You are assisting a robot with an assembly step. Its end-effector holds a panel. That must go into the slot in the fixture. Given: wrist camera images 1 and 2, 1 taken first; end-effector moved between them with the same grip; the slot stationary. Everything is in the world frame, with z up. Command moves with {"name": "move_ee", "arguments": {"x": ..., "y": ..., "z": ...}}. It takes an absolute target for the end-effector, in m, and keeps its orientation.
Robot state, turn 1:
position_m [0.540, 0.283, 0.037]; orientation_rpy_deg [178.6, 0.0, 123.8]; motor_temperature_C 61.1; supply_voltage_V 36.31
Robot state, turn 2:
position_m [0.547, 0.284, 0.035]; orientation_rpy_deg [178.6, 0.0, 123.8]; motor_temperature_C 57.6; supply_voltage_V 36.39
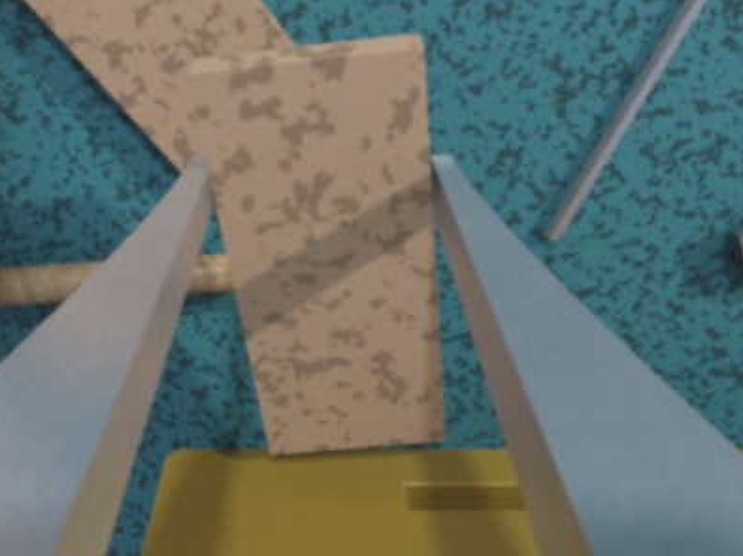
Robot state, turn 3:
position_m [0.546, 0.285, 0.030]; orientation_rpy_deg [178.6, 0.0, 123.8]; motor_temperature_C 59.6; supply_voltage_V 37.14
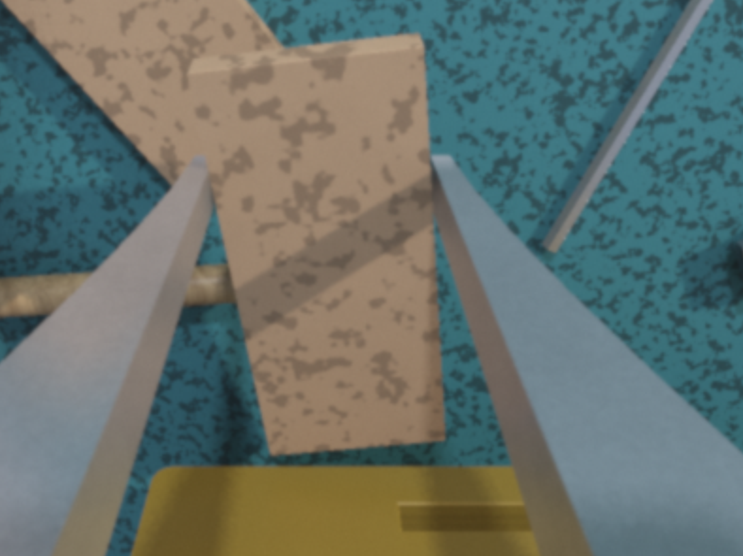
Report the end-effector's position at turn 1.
[0.540, 0.283, 0.037]
